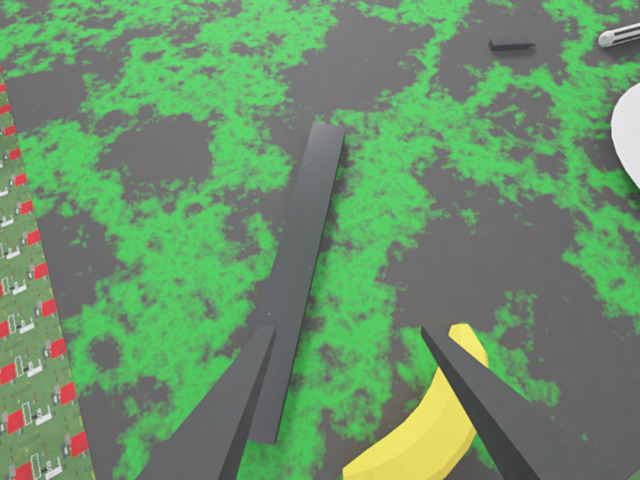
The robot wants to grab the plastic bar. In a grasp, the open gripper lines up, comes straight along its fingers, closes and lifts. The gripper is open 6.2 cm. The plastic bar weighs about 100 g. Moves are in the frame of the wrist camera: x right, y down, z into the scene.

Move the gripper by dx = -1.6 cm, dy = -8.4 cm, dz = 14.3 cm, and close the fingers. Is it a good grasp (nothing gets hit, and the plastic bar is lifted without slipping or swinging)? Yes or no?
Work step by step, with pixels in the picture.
Open fingertips: [279, 187] and [351, 186]
Their height above the table: 0.9 cm
Way in: clear.
The fingers overlap it by 0.7 cm from their tips.
Width at the pads: 3.2 cm
Once gripped, the pads press on it about 15° from head-on.
Weight: about 100 g
Center of mass: [298, 252]
The pads can hold that.
Answer: Yes
